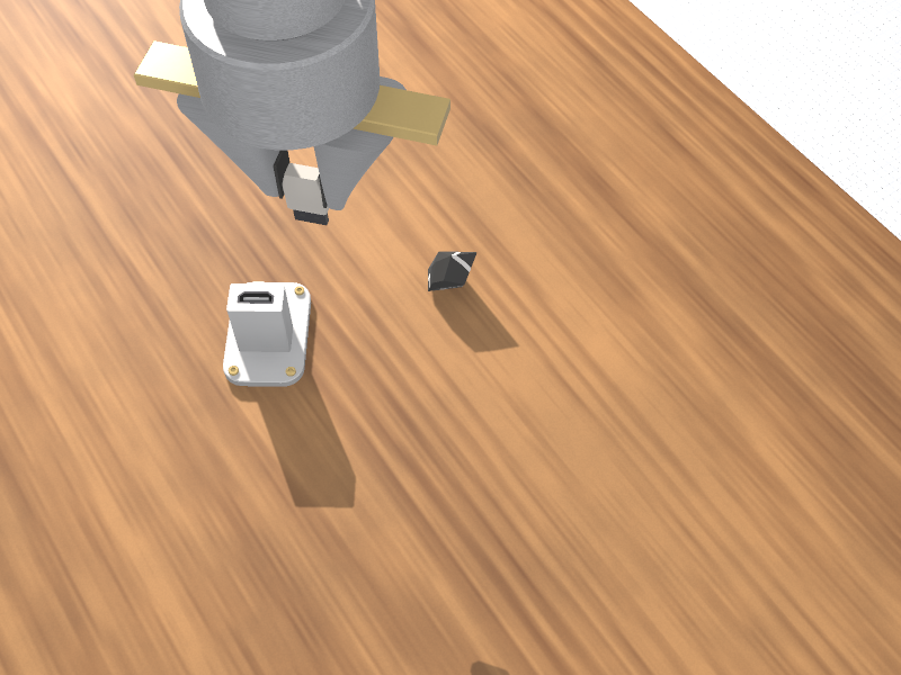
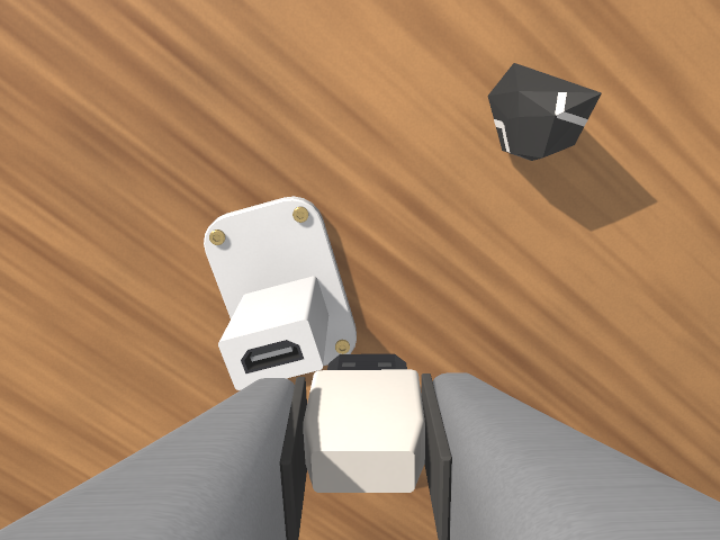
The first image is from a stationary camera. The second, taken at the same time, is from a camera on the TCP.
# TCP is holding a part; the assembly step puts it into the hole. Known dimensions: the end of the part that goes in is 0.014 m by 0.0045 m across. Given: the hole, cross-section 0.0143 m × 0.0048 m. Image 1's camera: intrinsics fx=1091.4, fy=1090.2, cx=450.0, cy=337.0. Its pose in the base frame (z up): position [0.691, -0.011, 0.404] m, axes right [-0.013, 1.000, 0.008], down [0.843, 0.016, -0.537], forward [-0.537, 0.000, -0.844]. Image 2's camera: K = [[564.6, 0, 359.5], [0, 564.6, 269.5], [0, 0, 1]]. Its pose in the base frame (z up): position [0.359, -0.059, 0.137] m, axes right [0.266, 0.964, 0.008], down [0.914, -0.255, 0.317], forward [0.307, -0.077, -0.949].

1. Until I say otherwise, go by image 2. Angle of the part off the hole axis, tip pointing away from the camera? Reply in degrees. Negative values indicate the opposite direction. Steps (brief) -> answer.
Tip at [367, 364]
20 mm back along its center line: [364, 430]
If it were straight, that would be at [370, 429]
The difference has a component of 1.1 px away from the camera
At about 5.92 px/mm, that's 1.1 / 5.92 = 0.2 mm
Its back end leans asin(0.2 / 20) = 1° that way, so its tip points toward the camera
Answer: -1
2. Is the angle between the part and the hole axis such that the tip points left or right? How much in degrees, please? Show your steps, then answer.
Tip at [367, 364]
20 mm back along its center line: [364, 430]
If it were straight, that would be at [370, 429]
The difference has a component of 5.2 px left
At about 6.81 px/mm, that's 5.2 / 6.81 = 0.8 mm
Its back end leans asin(0.8 / 20) = 2° that way, so its tip points right
Answer: Right, 2 deg
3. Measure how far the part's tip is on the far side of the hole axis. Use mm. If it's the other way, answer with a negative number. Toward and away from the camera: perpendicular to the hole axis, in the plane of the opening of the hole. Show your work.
Image 2: tip at [367, 364], hole at [271, 355]
Image 1: tip at [312, 218], hole at [255, 297]
Let g be the gap along the axis, d the offset away from image 2's camera, and s the offset to the right in image 2
s ≈ 20.5 mm
In image 2 it looks -3.2 mm out along the axis: 0.47 g + 0.87 d - 0.13 s = -3.2
In image 1 it looks 26.3 mm out along the axis: 0.58 g - 0.6 d - 0.55 s = 26.3
Solving: g = 41.2 mm, d = -22.8 mm
Answer: -22.8
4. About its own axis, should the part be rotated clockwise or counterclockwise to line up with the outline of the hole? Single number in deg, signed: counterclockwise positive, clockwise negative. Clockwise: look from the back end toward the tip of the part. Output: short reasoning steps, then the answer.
Across its tip, its midline runs from [328, 365] to [406, 364]
Matched to the hole, that would run from [330, 373] to [405, 355]
So it's rolled about 14° clockwise
Answer: +14
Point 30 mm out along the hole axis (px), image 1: [245, 256]
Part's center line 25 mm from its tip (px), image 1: [304, 179]
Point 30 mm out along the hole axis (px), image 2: [250, 421]
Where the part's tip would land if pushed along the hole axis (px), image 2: [364, 286]
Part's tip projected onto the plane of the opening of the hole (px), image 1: [321, 276]
